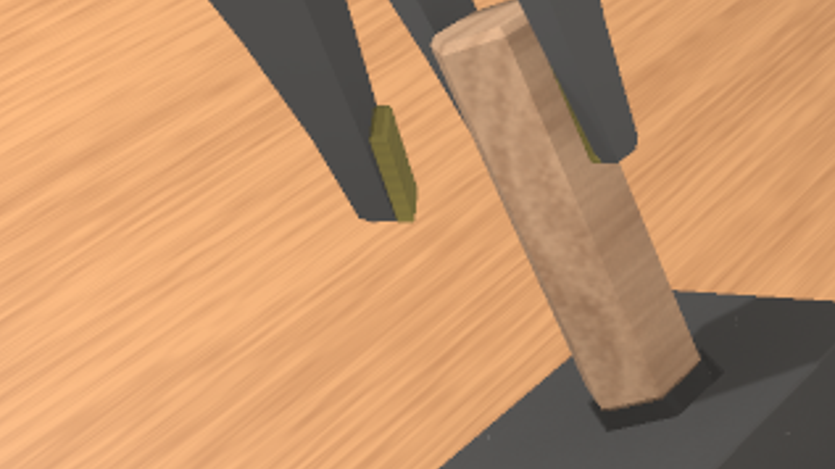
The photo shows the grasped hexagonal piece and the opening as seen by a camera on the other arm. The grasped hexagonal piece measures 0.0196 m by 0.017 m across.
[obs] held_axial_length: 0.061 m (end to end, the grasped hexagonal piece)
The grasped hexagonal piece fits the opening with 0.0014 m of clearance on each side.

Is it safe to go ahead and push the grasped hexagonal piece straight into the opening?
Yes. It's lined up and straight, so slide it straight in.
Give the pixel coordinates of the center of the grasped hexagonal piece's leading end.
(645, 379)
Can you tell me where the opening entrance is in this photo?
(654, 387)
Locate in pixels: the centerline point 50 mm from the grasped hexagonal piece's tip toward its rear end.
(519, 90)
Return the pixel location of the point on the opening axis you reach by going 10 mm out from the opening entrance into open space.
(631, 334)
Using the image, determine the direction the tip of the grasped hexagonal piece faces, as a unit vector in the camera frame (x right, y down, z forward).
[0.33, 0.84, 0.42]
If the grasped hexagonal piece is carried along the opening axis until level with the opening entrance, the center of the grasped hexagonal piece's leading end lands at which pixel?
(649, 388)
